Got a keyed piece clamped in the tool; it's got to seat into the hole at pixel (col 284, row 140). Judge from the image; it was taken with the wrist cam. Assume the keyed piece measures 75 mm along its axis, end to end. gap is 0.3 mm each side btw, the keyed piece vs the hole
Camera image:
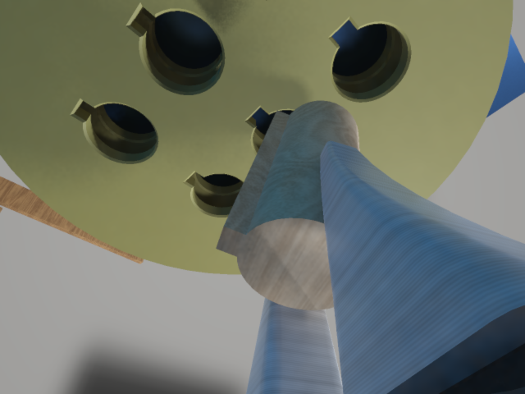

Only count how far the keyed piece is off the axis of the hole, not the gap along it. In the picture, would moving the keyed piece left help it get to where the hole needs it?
Yes
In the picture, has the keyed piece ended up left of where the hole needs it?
No
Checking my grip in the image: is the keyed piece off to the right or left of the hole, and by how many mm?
Right, 15.6 mm
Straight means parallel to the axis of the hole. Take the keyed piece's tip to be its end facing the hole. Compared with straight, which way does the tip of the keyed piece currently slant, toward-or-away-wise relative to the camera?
Away from the camera
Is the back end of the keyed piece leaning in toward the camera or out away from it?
toward
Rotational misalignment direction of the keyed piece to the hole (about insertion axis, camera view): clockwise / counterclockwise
counterclockwise
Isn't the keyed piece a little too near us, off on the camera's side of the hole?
Yes
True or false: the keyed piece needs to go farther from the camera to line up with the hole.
True
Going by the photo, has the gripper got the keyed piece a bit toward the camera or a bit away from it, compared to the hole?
A bit toward the camera, 10.8 mm.
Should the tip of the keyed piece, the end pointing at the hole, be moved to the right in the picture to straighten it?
No
